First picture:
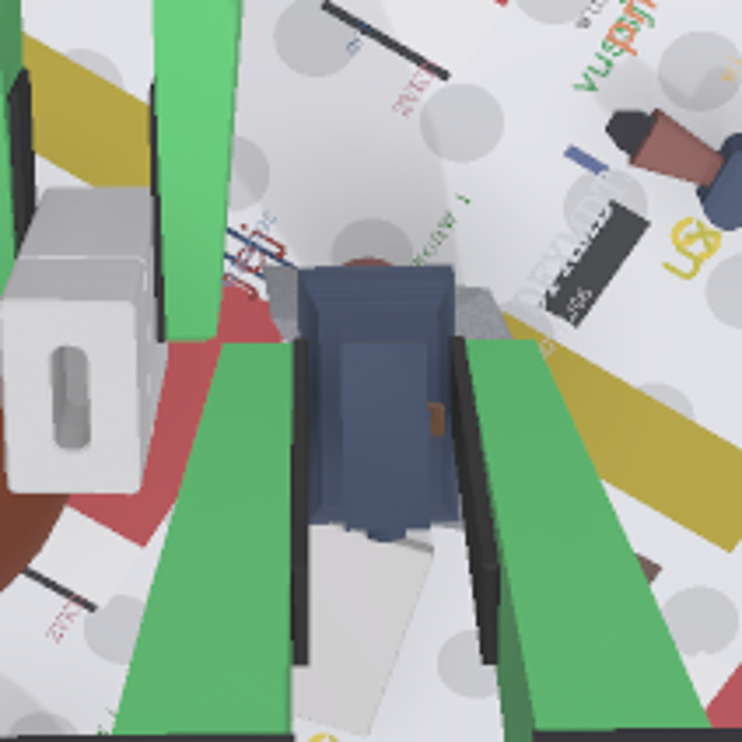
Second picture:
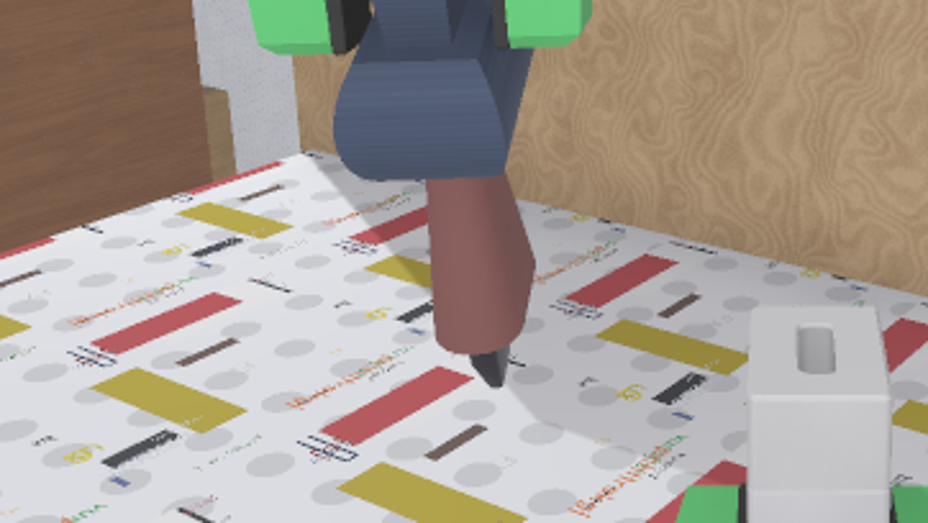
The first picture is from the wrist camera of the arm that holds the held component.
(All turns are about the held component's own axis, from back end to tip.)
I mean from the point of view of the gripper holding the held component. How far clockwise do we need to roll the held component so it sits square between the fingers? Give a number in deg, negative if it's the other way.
0.0

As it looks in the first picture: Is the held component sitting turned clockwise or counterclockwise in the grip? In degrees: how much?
0.0°
